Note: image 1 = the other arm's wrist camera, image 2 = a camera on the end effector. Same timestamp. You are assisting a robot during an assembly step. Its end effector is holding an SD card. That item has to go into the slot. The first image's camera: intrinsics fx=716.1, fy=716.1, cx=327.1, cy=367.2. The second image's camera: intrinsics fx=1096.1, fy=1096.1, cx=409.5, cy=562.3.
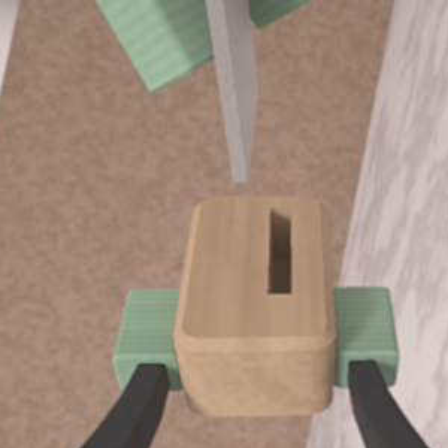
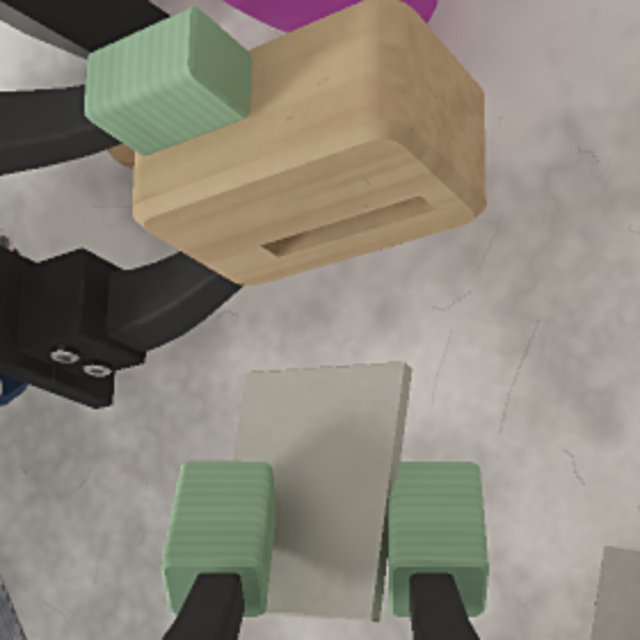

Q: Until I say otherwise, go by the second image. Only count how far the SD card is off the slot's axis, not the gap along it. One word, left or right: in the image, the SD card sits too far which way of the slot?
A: left

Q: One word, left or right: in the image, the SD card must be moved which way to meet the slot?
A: right

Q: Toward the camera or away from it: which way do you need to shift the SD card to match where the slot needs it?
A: Away

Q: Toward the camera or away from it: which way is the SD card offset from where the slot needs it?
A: Toward

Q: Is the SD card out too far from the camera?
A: No

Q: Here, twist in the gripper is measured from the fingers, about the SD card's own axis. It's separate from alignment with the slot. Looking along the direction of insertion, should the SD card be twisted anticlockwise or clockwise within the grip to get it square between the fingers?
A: clockwise

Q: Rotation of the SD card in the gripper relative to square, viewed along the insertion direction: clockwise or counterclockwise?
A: Counterclockwise

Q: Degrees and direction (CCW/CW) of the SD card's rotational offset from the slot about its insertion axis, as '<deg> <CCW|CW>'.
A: 3.0 CW

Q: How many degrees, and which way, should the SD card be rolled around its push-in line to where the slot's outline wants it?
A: 3.0° counterclockwise.

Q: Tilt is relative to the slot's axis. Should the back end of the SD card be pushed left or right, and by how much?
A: Right, 7.1°

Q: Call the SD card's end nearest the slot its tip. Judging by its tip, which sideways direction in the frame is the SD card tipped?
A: Right

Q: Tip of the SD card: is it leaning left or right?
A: Right.

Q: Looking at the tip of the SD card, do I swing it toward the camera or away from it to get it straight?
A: Away

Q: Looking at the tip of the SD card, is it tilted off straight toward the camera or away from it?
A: Toward

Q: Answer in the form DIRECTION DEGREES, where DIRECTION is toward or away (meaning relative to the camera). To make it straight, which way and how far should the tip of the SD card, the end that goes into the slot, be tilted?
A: away 2.1
